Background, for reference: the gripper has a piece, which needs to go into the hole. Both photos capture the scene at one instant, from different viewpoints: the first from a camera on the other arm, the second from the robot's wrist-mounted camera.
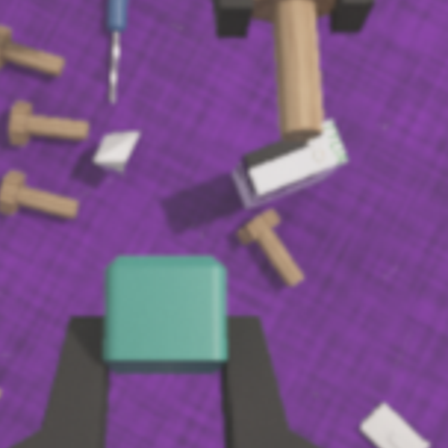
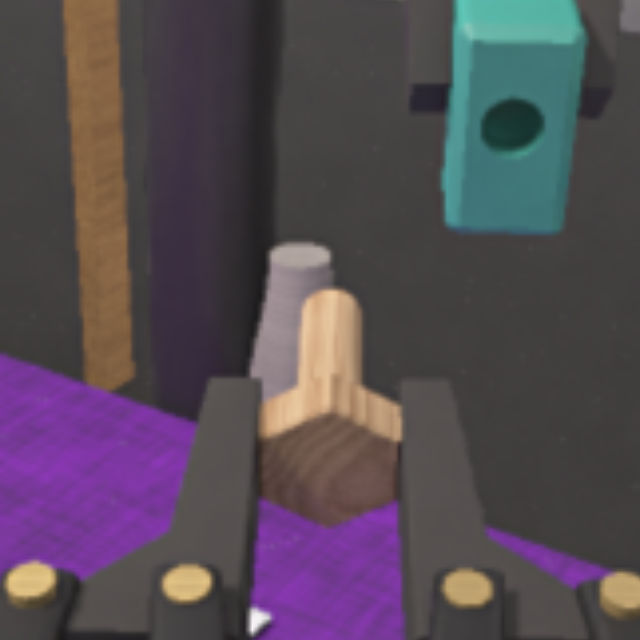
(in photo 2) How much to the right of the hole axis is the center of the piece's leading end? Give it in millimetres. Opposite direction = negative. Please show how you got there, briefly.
Leading end at (331, 315), hole at (512, 127)
Gap along the axis ≈ 29.1 mm
Pushed straight in, it lands at (340, 213)
Its miss has a component of 174.1 px left
Scale that way ≈ 6.47 px/mm
Offset = 174.1 / 6.47 = 26.9 mm
So: -26.9
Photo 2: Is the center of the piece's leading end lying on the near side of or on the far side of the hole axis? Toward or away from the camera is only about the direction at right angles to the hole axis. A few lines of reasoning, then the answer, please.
Photo 2: leading end at (331, 315), hole at (512, 127)
Photo 1: leading end at (301, 135), hole at (166, 271)
Let g be the gap along the axis, d the offset away from photo 2's camera, and s the offset to the right in photo 2
s ≈ -26.9 mm
In photo 2 it looks 21.3 mm out along the axis: 0.44 g + 0.89 d + 0.14 s = 21.3
In photo 1 it looks 26.0 mm out along the axis: 0.99 g - 0.17 d + 0.01 s = 26.0
Solving: g = 28.9 mm, d = 13.9 mm
So: far side
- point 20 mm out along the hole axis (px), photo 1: (166, 157)
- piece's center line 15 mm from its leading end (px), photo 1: (296, 61)
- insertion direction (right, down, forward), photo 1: [0.00, 0.98, -0.18]
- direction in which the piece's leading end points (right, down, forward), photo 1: [0.04, 0.98, -0.18]
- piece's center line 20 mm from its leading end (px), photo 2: (330, 402)
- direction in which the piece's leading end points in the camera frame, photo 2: [0.02, -0.53, 0.85]
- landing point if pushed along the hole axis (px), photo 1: (305, 286)
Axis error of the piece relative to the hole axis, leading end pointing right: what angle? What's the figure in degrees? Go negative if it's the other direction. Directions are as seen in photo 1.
+2
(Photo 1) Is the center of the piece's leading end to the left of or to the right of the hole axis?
right
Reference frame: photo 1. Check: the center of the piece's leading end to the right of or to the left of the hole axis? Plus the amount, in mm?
right, 24.5 mm
